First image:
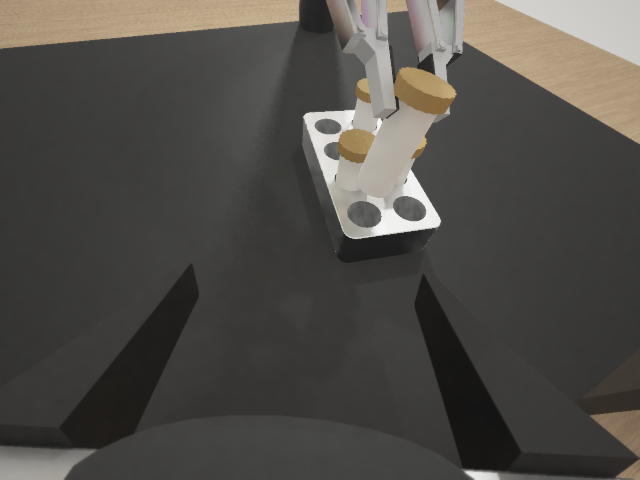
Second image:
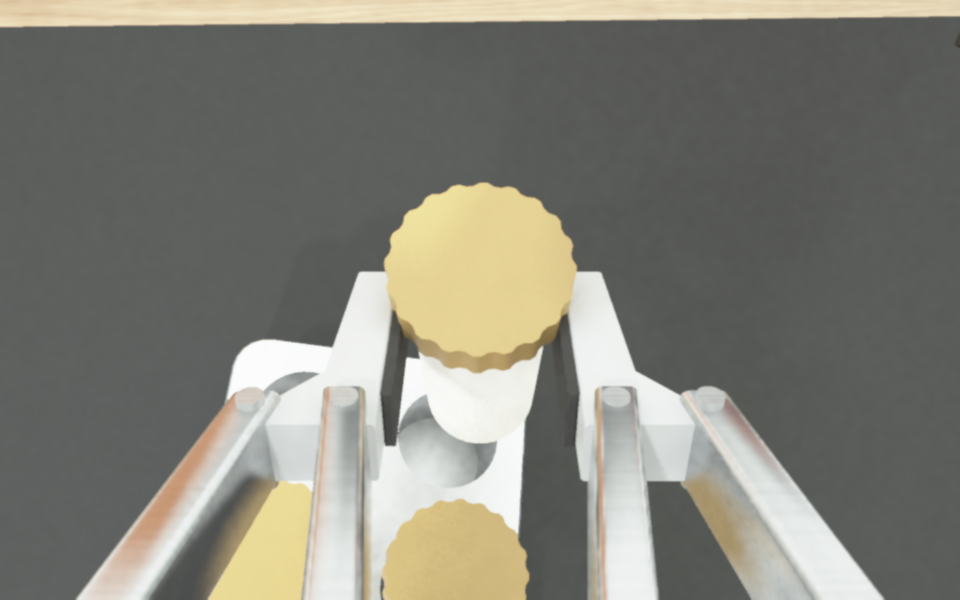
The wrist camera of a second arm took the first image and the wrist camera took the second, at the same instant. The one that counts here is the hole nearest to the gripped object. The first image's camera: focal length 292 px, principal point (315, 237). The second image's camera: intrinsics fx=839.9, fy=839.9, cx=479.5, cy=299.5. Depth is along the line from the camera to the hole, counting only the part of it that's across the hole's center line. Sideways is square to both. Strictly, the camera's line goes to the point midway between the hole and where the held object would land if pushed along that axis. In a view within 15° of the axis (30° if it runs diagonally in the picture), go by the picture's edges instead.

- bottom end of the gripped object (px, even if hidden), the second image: (480, 392)
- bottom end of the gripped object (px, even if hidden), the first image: (372, 185)
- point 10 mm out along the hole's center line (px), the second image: (452, 429)
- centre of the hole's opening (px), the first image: (364, 213)
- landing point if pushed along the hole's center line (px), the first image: (362, 217)
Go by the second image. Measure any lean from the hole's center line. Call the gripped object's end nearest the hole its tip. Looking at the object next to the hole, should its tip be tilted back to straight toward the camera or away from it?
Its tip should be tilted back toward the camera.
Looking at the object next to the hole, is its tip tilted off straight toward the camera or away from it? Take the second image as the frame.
Its tip is tilted off away from the camera.
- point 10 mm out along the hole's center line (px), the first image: (366, 206)
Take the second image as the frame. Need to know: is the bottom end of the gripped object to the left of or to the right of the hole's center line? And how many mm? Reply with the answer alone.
1.3 mm right
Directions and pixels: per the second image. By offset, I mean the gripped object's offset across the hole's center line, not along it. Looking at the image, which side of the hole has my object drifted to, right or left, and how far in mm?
Right, 1.3 mm
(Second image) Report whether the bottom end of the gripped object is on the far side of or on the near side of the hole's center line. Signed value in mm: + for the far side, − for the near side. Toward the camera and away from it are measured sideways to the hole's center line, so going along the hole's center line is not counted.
+4.4
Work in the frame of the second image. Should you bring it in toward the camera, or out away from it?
In toward the camera
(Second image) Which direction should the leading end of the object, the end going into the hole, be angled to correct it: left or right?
left
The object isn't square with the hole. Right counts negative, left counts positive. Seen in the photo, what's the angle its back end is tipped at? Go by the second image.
9°
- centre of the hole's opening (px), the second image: (448, 437)
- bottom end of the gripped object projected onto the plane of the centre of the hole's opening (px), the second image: (458, 427)
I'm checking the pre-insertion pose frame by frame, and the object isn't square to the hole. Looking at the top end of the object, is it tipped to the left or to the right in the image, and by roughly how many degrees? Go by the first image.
To the right, about 8°
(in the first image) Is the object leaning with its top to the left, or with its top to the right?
Top to the right
